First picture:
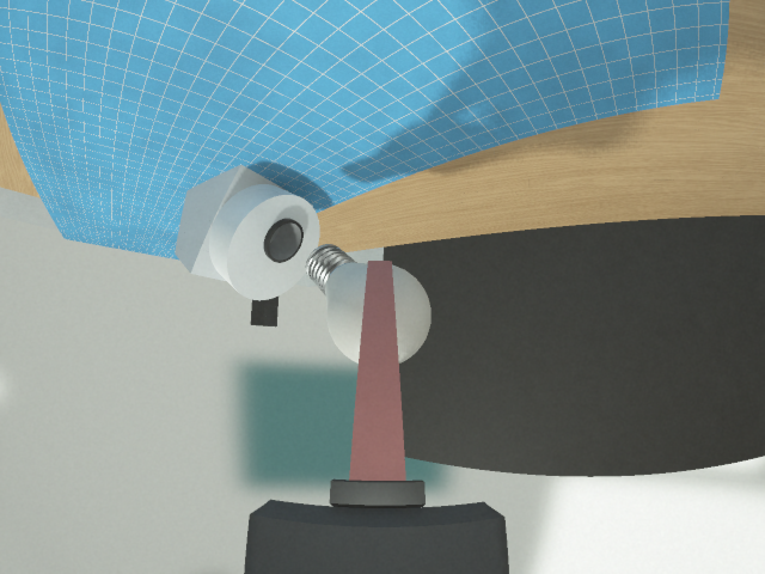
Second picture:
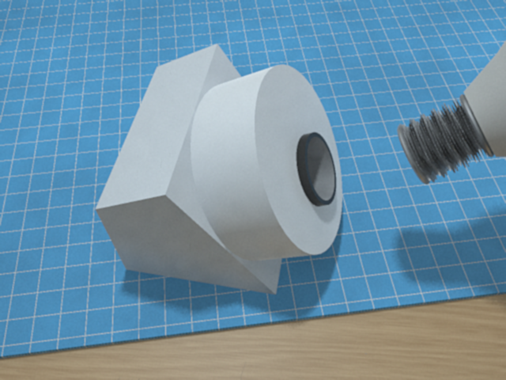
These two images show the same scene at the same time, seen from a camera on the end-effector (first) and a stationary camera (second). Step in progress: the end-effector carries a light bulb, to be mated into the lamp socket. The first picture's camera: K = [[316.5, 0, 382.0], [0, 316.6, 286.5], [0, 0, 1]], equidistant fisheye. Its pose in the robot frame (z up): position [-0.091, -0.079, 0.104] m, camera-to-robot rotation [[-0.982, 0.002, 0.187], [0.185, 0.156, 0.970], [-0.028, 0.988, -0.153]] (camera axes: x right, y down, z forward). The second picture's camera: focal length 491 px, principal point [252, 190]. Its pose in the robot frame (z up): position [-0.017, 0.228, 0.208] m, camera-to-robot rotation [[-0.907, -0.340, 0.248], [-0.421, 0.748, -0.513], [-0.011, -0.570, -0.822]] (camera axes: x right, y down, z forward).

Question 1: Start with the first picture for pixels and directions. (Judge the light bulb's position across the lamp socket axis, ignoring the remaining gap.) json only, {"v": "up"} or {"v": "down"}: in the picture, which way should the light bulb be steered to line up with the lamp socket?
{"v": "down"}
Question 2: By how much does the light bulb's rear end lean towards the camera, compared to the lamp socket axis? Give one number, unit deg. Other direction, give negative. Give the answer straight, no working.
12
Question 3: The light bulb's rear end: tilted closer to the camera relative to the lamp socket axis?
Yes
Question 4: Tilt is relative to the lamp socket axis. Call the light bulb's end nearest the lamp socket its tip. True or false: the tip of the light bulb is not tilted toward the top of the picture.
False
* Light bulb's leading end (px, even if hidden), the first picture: [323, 261]
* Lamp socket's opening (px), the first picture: [285, 241]
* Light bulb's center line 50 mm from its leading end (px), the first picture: [370, 307]
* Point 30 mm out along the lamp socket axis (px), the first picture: [314, 260]
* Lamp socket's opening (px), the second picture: [321, 168]
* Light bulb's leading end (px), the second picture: [411, 155]
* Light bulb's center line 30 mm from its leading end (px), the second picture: [491, 119]
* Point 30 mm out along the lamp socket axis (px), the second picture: [392, 154]
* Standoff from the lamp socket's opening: 36.6 mm
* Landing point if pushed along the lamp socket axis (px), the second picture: [323, 172]
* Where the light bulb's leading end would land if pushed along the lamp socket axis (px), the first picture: [287, 239]
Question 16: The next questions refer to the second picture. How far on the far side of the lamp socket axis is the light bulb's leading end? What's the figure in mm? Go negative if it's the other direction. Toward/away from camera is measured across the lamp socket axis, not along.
1.0
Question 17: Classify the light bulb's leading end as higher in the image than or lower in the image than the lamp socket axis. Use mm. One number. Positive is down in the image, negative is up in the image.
1.9
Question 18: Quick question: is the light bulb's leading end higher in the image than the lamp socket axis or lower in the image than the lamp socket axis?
Lower
